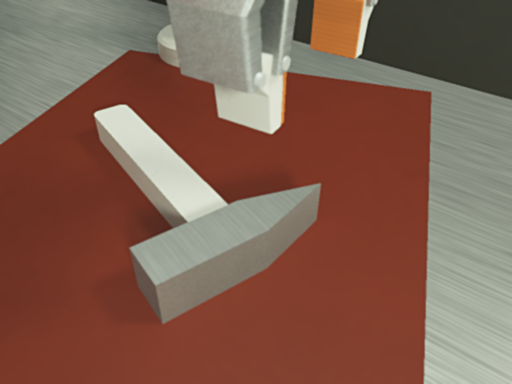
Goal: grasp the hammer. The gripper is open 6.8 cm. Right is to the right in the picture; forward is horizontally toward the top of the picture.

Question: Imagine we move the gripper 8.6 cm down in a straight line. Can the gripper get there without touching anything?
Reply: No.
